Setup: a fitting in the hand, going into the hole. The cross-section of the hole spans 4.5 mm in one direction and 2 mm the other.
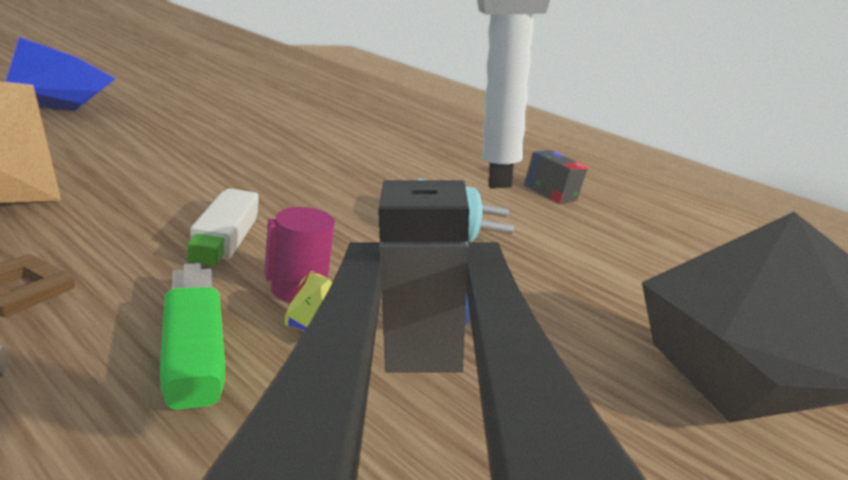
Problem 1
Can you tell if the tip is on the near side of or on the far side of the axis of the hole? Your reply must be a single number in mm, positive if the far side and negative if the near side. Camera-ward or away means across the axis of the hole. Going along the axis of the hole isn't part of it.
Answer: 3
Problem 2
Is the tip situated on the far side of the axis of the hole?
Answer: yes
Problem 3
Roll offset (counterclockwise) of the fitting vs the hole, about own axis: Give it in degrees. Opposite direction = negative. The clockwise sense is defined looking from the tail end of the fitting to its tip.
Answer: 6.9
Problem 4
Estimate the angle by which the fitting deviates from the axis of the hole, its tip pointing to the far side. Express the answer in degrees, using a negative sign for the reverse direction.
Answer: 0.0
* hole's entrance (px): (423, 192)
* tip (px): (499, 186)
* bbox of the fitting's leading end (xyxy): [487, 184, 512, 189]
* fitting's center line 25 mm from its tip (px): (510, 32)
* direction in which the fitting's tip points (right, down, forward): [0.00, 0.89, 0.46]
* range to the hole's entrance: 9.5 cm
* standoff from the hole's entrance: 0 mm
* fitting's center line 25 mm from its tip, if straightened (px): (510, 32)
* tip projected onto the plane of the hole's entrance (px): (499, 187)
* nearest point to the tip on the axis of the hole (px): (423, 191)
